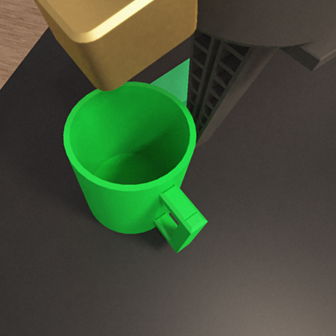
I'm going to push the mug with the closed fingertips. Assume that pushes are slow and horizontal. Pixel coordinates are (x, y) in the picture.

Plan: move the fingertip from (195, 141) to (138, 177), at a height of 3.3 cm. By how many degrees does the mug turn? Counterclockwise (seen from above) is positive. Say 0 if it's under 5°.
0
